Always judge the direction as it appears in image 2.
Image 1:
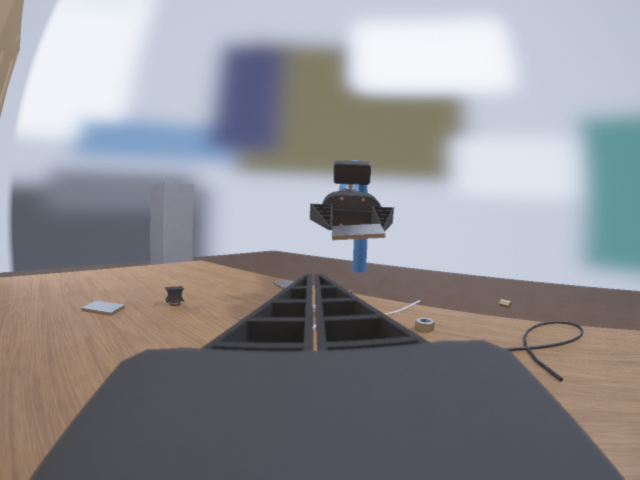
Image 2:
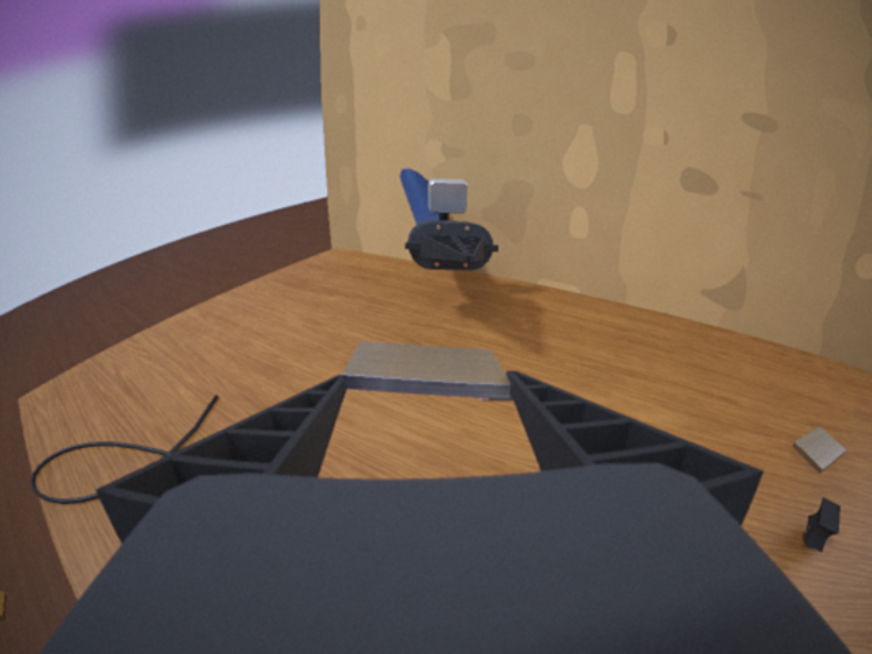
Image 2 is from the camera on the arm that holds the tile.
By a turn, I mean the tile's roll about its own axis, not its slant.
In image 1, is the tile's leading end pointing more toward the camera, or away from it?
Toward

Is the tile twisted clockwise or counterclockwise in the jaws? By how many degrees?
Clockwise, 5 degrees
